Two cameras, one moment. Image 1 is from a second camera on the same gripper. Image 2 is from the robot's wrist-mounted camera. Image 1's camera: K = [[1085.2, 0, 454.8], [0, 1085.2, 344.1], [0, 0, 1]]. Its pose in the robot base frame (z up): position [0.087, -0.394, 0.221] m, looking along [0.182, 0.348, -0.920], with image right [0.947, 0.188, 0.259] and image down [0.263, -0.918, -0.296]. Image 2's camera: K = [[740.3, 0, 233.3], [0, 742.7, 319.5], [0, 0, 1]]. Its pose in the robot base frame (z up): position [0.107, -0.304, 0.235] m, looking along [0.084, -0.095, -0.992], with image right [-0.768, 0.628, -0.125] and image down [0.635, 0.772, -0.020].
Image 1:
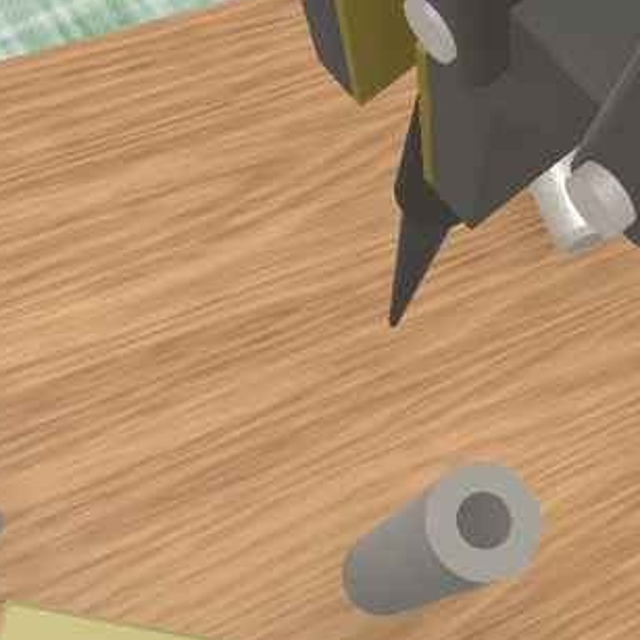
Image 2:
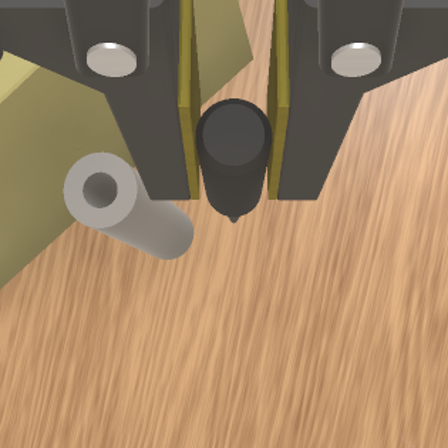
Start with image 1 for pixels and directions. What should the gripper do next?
Tilt the gripped dispenser's tail end 4.2° right and 5.8° down in the image, pivoting on its leading end. Shift the gripped dispenser 13.8 mm right and 28.5 mm down in the image. Then guide it straight in.
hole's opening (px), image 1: (484, 520)
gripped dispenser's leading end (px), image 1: (393, 322)
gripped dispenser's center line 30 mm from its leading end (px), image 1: (426, 221)
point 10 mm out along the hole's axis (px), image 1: (505, 509)
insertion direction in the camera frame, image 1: [-0.26, 0.30, 0.92]
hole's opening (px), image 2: (100, 190)
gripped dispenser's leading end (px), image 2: (233, 220)
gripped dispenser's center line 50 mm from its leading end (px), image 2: (233, 172)
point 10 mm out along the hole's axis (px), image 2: (85, 181)
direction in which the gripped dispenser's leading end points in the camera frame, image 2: [0.00, 0.01, 1.00]
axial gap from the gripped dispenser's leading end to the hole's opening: 0.2 mm
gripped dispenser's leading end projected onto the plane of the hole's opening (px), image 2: (233, 220)
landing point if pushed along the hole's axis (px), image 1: (392, 323)
